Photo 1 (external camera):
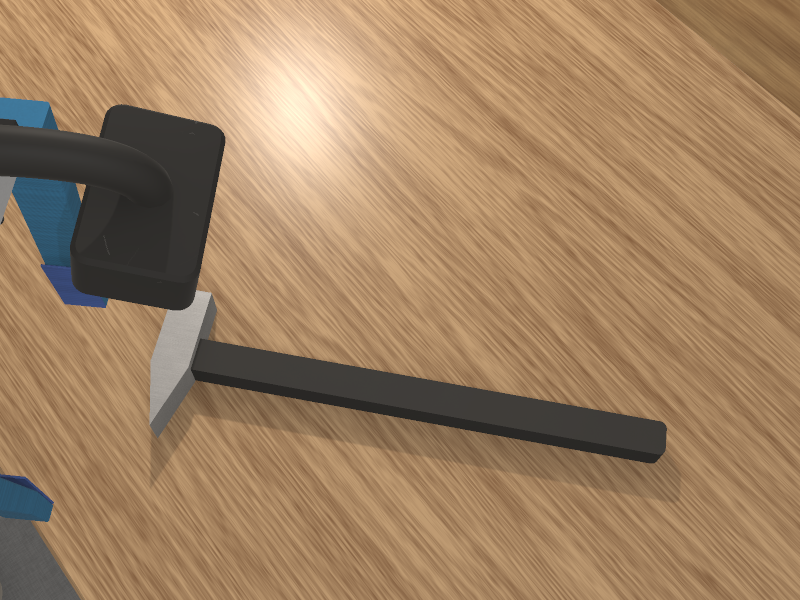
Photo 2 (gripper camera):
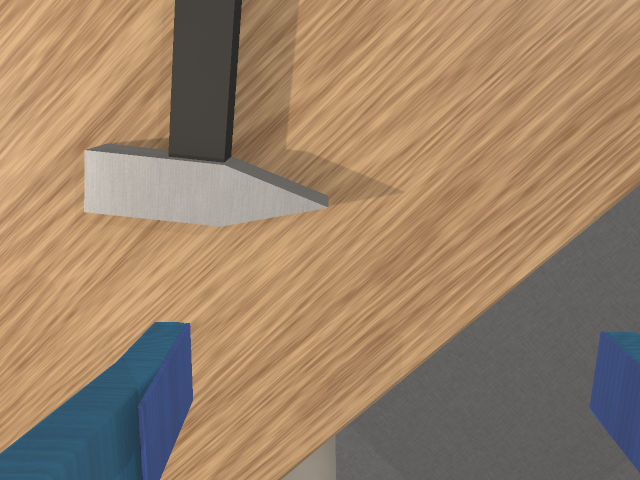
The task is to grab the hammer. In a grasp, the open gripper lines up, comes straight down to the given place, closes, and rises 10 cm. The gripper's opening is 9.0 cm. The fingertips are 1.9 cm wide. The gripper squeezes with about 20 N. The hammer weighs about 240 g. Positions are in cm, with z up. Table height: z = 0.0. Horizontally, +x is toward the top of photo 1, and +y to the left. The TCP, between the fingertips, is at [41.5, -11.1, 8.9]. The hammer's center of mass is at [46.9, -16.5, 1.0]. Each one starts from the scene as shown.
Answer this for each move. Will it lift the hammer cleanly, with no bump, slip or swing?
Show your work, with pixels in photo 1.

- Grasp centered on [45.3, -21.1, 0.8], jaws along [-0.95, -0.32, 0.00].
Open fingertips: [284, 317] and [331, 467]
Their height above the table: 0.8 cm
Way in: clear.
The fingers overlap it by 0.7 cm from their tips.
Width at the pads: 3.2 cm
Once gripped, the pads press on it head-on.
Weight: about 240 g
Center of mass: [222, 358], 4.5 cm horizontally from the middle of where it's gripped
The pads can hold that.
Answer: Yes.

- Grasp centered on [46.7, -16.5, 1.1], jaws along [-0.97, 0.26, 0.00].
Open fingertips: [191, 439] and [249, 289]
Their height above the table: 1.1 cm
Way in: clear.
The fingers overlap it by 0.5 cm from their tips.
Width at the pads: 1.9 cm
Once gripped, the pads press on it head-on.
Weight: about 240 g
Center of mass: [222, 358], 0.2 cm horizontally from the middle of where it's gripped
The pads can hold that.
Answer: Yes.

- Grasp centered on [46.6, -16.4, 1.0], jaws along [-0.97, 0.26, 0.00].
Open fingertips: [189, 441] and [248, 292]
Their height above the table: 1.0 cm
Way in: clear.
The fingers overlap it by 0.6 cm from their tips.
Width at the pads: 1.8 cm
Once gripped, the pads press on it head-on.
Weight: about 240 g
Center of mass: [222, 358], 0.2 cm horizontally from the middle of where it's gripped
The pads can hold that.
Answer: Yes.
